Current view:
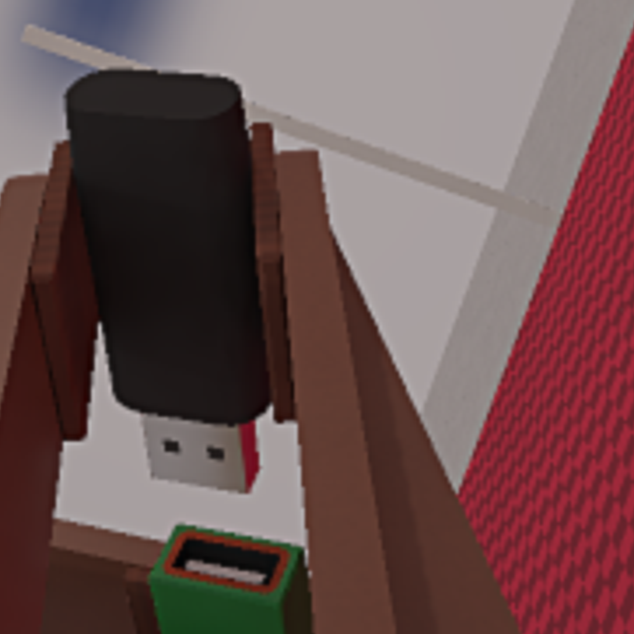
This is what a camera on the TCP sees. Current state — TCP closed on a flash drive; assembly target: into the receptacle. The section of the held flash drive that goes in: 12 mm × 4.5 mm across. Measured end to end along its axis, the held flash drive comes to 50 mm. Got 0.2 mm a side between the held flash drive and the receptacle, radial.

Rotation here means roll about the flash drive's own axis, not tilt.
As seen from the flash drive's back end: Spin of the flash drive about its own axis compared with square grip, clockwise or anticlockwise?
Clockwise
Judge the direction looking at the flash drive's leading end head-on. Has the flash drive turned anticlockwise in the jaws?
Yes
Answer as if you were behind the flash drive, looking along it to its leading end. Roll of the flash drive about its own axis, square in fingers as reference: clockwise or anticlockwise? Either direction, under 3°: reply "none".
Clockwise
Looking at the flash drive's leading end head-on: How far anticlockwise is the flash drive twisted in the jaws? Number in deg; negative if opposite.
+19.8
